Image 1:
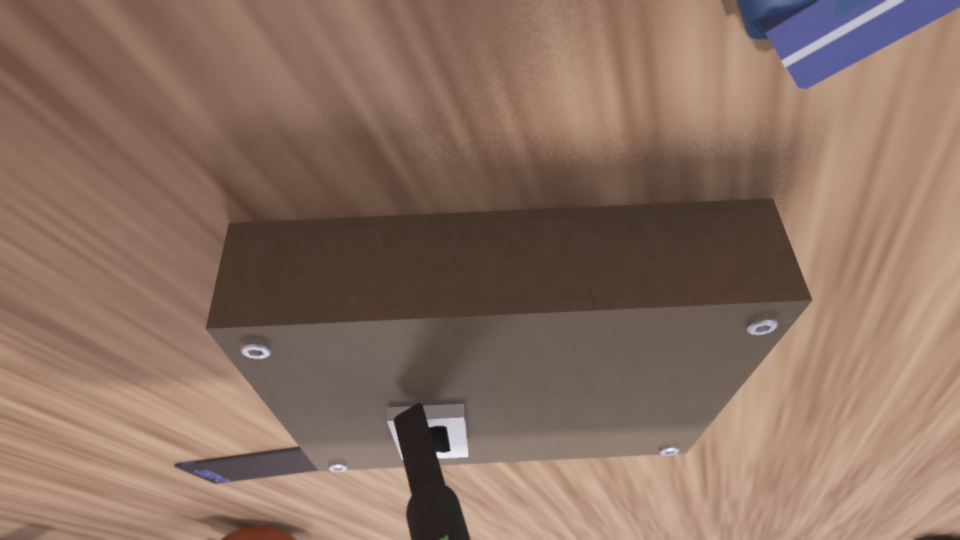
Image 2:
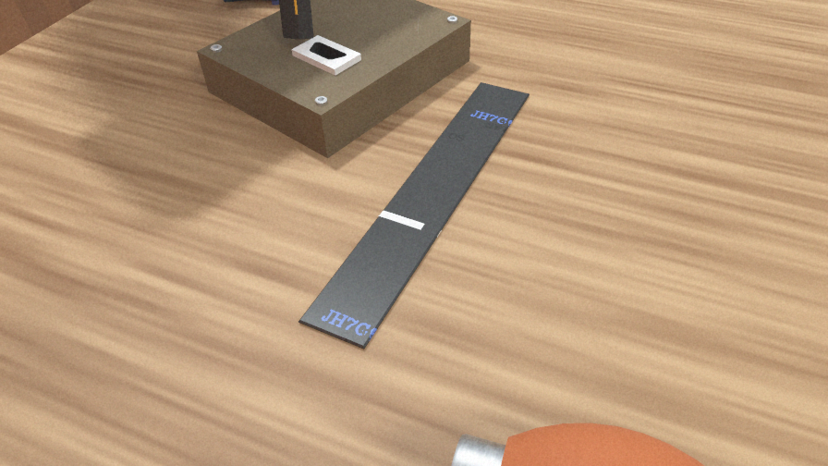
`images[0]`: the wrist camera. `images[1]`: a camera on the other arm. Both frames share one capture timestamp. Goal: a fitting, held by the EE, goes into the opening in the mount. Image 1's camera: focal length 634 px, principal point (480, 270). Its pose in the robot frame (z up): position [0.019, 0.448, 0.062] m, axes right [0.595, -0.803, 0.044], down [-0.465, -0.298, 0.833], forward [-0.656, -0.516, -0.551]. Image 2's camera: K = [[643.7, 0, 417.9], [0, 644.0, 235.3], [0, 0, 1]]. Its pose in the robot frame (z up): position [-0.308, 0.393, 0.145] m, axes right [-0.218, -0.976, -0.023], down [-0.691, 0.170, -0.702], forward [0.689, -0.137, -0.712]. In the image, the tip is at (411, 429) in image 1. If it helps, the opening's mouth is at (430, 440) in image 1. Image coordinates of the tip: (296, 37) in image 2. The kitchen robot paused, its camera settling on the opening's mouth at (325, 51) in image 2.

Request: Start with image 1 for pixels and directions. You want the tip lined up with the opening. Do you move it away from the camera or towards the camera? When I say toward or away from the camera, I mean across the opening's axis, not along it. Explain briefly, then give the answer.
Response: Image 1: tip at (411, 429), opening at (430, 440)
Image 2: tip at (296, 37), opening at (325, 51)
Let g be the gap along the axis, d the offset away from image 1's camera, and s the offset to the right in image 1
s ≈ -3.6 mm
In image 1 it looks -2.0 mm out along the axis: 0.95 g + 0.32 d = -2.0
In image 2 it looks 6.2 mm out along the axis: 0.88 g - 0.4 d + 0.28 s = 6.2
Solving: g = 2.3 mm, d = -13.0 mm
=> Away

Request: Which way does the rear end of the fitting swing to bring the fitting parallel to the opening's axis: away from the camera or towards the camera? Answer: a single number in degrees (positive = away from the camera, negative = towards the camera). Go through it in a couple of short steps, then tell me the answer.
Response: If it were straight, the fitting would be seen about 70° from end-on
It's seen about 56° from end-on
Its rear end leans 70 - 56 = 14° towards the camera, so its tip points away from the camera
=> 14

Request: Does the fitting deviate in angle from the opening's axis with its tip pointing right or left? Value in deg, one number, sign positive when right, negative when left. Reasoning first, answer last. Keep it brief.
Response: Tip at (411, 429)
10 mm back along its center line: (424, 478)
If it were straight, that would be at (410, 487)
The difference has a component of 14.0 px right
At about 6.03 px/mm, that's 14.0 / 6.03 = 2.3 mm
Its rear end leans asin(2.3 / 10) = 13° that way, so its tip points left
=> -13
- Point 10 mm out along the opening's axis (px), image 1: (430, 492)
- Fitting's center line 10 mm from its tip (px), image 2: (293, 10)
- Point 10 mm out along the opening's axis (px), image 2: (322, 26)
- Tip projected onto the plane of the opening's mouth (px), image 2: (297, 43)
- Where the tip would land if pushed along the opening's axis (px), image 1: (411, 416)
